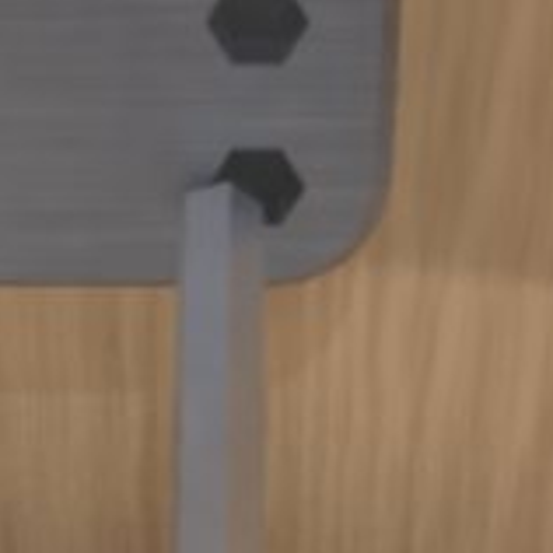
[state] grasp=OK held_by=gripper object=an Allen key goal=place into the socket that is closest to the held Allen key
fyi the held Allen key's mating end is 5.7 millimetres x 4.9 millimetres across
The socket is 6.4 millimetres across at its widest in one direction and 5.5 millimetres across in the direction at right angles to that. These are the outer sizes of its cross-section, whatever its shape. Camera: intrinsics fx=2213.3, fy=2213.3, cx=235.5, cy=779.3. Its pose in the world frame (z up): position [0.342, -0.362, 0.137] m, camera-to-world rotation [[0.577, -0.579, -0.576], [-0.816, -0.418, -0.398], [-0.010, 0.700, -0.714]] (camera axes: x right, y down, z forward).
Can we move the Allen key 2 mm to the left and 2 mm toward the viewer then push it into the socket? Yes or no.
No. That move goes the wrong way. Swing the Allen key's rear end 6.3° toward the viewer, pivoting on its tip. Twist it 17.8° clockwise, as seen from its rear end. Shift the Allen key 2 mm to the right and 2 mm toward the viewer. Then guide it straight in.
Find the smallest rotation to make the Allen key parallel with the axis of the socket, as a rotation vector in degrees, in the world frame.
[-4, 5, 0]
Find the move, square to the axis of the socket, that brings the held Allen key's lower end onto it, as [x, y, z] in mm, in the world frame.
[2.7, -0.9, 0.0]
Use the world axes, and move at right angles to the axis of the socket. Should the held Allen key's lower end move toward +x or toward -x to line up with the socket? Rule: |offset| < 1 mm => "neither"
+x
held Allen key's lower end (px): [220, 214]
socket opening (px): [256, 188]
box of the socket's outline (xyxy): [209, 148, 303, 226]
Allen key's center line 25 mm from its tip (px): [218, 481]
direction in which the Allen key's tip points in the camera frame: [0.00, -0.77, 0.63]
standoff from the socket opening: 0 mm
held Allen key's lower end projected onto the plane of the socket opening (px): [221, 211]
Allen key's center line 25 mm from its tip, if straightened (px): [214, 443]
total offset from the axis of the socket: 3 mm
